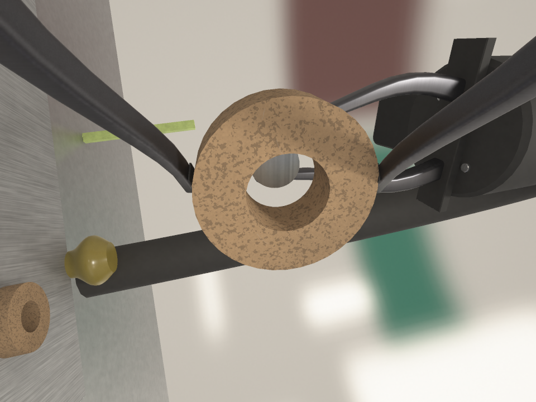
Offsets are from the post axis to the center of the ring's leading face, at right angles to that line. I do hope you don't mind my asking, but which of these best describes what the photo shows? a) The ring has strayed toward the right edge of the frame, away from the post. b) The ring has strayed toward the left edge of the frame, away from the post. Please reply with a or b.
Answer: a

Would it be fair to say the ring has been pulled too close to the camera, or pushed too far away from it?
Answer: pushed

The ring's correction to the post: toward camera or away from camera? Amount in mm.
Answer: Toward camera, 1.1 mm.

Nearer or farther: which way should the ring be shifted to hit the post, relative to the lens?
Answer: Nearer

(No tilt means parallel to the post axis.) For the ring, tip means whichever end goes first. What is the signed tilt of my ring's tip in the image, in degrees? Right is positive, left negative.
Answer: -9°
